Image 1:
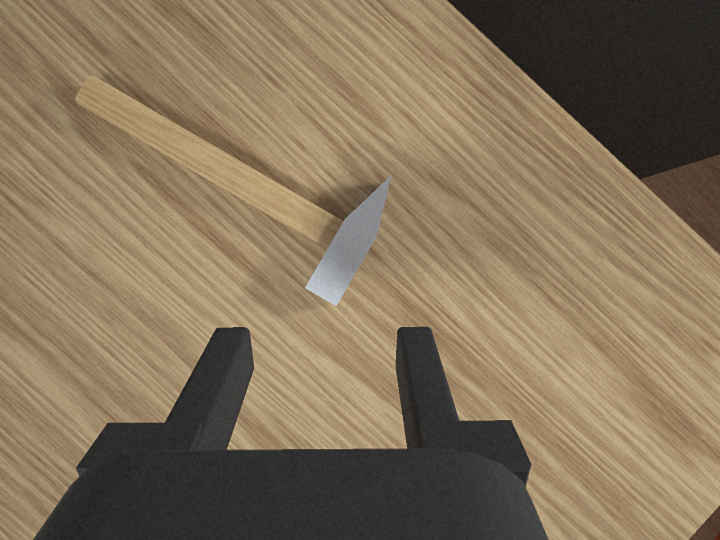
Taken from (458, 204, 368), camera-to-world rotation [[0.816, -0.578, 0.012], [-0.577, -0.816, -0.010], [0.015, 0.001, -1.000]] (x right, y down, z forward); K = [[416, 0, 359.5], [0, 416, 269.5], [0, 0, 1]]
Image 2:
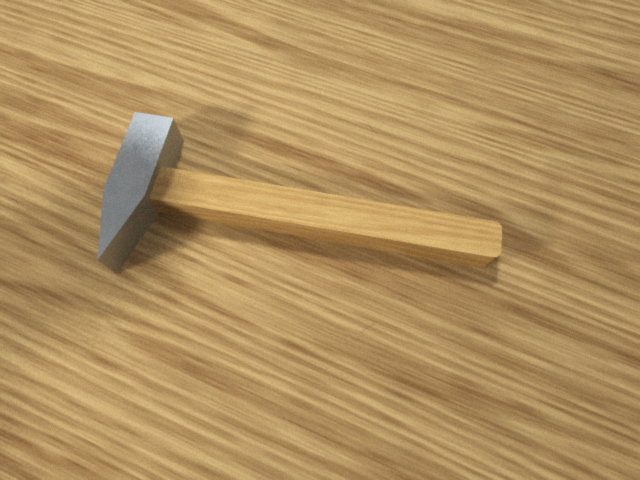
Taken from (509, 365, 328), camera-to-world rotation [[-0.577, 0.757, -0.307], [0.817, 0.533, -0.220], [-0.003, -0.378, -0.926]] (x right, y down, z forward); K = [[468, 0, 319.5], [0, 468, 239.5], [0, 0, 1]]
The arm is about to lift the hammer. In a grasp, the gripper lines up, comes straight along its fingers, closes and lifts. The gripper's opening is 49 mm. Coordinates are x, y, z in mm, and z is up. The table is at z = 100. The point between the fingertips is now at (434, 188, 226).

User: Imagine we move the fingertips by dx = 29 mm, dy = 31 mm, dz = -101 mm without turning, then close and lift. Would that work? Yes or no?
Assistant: No

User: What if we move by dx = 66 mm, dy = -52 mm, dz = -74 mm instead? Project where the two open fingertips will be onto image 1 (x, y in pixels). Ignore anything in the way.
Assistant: (448, 329) and (541, 328)

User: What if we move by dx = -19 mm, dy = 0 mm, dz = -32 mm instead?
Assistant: (234, 360) and (352, 360)

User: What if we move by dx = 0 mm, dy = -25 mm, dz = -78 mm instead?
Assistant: (315, 359) and (408, 358)

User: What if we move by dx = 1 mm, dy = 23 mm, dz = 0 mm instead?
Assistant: (214, 292) and (358, 292)
